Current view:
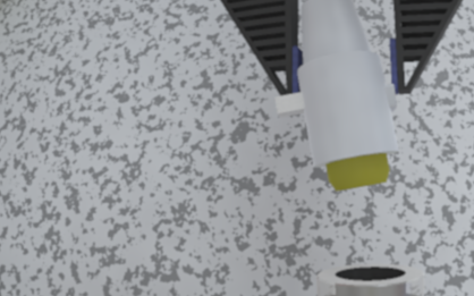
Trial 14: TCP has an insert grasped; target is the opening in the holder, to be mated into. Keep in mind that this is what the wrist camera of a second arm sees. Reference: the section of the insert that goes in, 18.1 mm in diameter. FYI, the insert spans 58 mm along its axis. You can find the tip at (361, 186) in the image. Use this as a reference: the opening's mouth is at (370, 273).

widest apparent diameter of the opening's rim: 70 px
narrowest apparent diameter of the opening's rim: 14 px
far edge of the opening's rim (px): (370, 266)
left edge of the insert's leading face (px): (336, 191)
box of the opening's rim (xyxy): [335, 266, 405, 281]
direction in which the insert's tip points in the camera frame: [0.18, 0.98, -0.02]
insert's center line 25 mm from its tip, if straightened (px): (358, 102)
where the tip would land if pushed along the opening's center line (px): (363, 272)

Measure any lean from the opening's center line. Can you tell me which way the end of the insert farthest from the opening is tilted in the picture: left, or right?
Left

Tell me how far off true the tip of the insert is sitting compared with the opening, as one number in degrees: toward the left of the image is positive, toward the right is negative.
-9°

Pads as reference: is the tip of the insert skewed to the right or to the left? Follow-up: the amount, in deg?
right, 9 degrees

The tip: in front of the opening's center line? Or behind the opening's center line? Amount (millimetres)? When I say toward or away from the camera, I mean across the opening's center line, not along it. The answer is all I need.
behind, 2 mm
